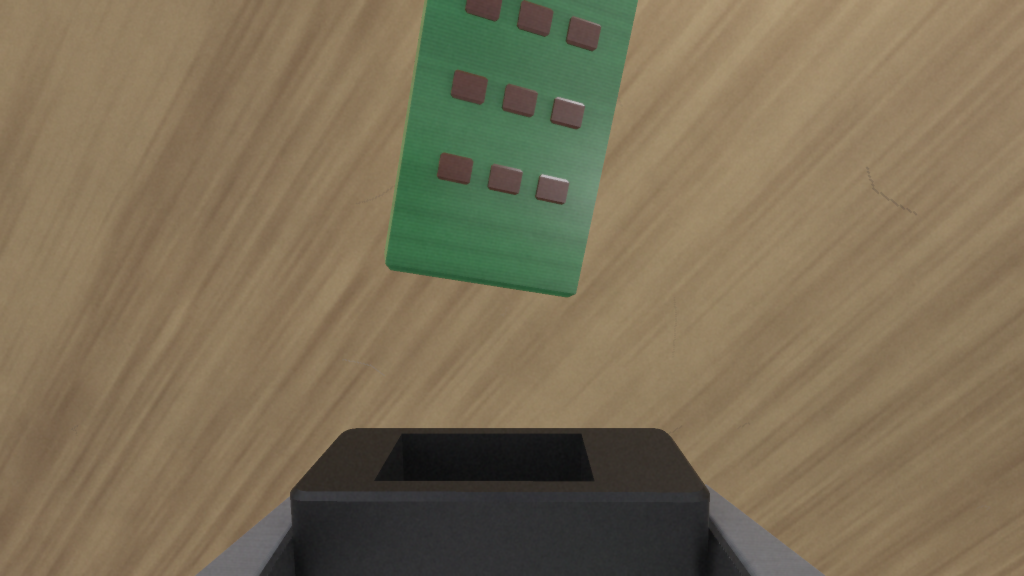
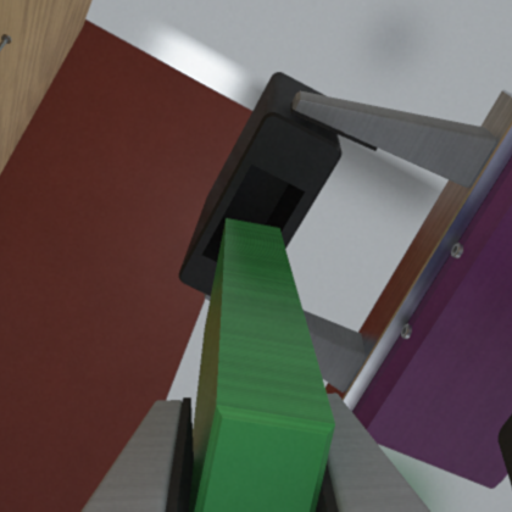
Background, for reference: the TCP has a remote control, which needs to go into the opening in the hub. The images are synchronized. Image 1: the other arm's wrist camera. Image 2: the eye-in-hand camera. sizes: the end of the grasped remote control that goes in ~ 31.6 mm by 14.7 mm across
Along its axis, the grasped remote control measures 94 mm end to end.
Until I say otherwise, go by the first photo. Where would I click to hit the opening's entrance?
[487, 454]
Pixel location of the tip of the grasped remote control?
[476, 278]
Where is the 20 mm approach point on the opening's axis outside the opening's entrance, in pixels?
[486, 347]
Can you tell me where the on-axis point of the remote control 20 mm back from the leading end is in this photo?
[497, 163]
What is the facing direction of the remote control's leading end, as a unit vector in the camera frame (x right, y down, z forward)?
[-0.19, 0.97, 0.13]
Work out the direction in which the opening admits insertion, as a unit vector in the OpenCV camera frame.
[0.01, 0.99, 0.12]
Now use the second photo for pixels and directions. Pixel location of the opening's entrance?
[252, 224]
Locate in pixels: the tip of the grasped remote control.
[241, 277]
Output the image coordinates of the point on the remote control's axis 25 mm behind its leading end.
[242, 313]
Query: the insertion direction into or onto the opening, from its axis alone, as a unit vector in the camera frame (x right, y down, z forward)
[0.06, -0.32, 0.95]
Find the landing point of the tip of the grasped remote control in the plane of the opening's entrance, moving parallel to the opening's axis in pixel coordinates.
[250, 227]
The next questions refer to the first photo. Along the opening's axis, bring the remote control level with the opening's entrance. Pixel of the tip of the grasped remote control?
[479, 454]
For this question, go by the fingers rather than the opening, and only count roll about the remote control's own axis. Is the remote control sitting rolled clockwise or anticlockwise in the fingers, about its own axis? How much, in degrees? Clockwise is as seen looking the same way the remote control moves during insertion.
13° clockwise
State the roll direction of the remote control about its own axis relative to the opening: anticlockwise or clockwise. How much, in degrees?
16° anticlockwise
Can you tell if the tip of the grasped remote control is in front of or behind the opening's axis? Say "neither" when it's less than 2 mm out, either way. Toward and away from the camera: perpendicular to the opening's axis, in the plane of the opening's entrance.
neither
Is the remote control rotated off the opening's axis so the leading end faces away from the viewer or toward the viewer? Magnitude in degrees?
1° away
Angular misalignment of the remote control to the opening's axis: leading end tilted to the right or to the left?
Left
